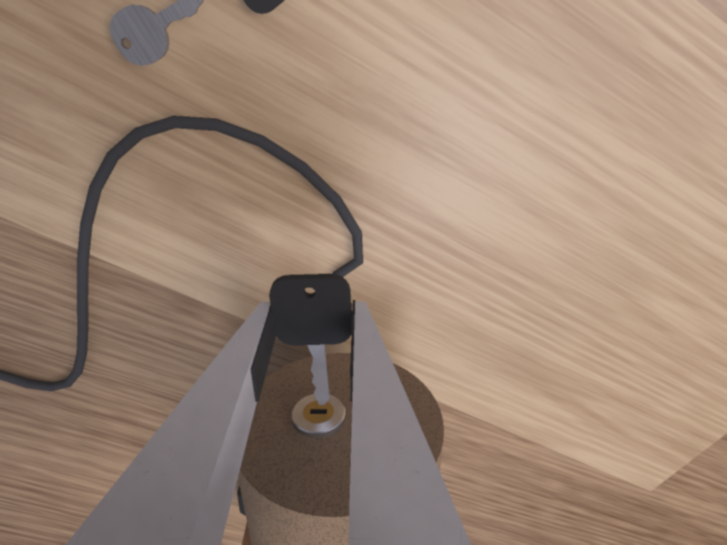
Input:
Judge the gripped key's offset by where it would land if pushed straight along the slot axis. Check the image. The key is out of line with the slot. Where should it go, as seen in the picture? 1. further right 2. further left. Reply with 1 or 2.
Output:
2
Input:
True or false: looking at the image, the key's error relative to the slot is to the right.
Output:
True
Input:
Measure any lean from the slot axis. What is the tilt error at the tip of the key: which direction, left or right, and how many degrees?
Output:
Right, 2°
